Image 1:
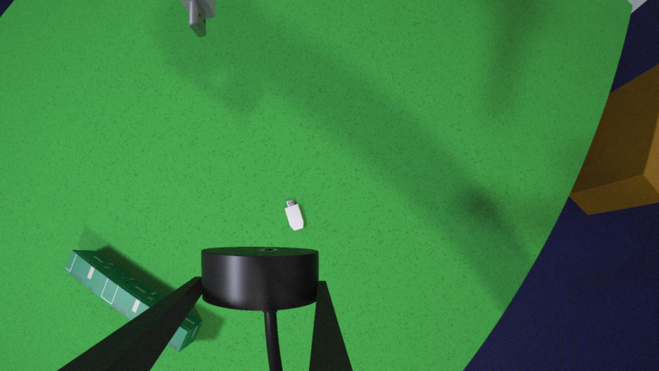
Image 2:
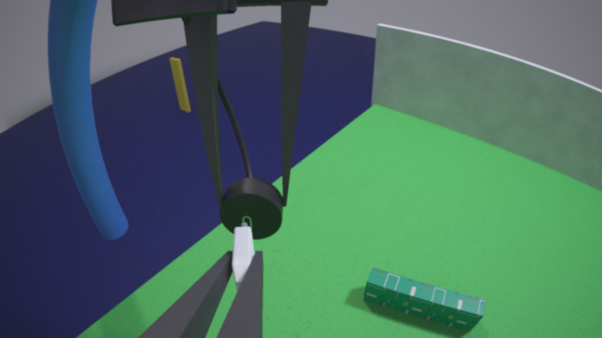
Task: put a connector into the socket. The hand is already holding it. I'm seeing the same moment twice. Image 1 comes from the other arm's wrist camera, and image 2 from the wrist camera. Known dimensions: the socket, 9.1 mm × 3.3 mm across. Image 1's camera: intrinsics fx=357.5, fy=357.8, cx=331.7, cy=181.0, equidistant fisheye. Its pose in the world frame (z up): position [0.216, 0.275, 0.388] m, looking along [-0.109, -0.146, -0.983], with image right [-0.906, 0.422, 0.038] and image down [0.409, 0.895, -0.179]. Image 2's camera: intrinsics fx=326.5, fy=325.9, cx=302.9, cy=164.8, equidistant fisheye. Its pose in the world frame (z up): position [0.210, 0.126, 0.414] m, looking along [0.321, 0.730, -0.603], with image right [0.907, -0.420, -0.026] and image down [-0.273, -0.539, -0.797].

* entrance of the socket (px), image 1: x=269, y=249
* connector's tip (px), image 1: x=197, y=31
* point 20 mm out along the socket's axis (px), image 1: x=269, y=192
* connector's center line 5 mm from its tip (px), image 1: x=197, y=13
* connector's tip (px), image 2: x=245, y=230
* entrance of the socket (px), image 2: x=247, y=222
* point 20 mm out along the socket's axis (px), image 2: x=243, y=246
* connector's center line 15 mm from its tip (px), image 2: x=244, y=255
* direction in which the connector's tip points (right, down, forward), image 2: [-0.12, -0.46, 0.88]
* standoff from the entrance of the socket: 55.6 mm
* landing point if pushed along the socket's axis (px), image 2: x=259, y=156
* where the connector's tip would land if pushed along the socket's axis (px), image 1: x=181, y=263
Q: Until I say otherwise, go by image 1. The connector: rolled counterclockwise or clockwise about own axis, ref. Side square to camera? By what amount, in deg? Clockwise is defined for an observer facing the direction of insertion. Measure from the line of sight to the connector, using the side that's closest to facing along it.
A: clockwise, 19 deg
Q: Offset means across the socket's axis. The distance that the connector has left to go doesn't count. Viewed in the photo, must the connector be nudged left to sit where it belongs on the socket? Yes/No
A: No
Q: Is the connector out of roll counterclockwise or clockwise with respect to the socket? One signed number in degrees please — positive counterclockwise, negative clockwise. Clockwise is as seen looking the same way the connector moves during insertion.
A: 0
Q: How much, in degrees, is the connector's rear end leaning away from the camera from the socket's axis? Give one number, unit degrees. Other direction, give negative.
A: -4
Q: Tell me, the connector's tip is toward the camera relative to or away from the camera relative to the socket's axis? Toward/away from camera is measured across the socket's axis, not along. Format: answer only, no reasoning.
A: toward
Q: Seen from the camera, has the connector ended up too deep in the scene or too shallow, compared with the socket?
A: Too shallow
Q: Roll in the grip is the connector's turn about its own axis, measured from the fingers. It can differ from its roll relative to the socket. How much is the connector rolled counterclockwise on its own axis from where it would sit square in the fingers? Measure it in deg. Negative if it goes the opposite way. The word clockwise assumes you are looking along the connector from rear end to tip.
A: -2
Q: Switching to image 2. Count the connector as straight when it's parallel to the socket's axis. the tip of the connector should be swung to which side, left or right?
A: right
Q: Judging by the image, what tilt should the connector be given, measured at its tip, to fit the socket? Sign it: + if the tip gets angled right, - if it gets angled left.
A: 5°
